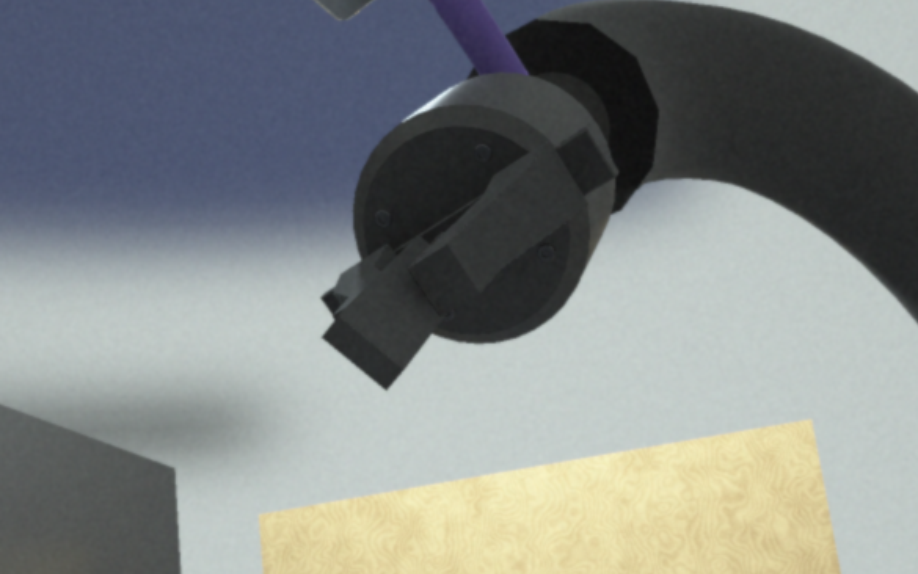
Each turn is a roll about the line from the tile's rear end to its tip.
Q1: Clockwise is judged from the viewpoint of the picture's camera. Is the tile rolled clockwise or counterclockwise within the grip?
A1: Counterclockwise

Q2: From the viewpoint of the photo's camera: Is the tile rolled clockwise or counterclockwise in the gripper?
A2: Counterclockwise

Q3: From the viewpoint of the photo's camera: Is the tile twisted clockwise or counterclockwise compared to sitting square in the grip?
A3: Counterclockwise
